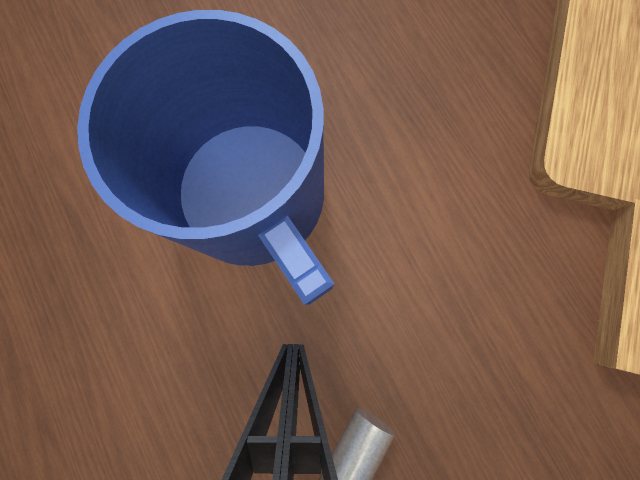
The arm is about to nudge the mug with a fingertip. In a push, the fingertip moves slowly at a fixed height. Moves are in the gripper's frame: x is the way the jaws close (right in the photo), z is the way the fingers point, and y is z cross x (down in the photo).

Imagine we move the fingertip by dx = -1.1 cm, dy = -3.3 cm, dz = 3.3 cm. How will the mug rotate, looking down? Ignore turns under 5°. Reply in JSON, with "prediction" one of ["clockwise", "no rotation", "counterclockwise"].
{"prediction": "counterclockwise"}
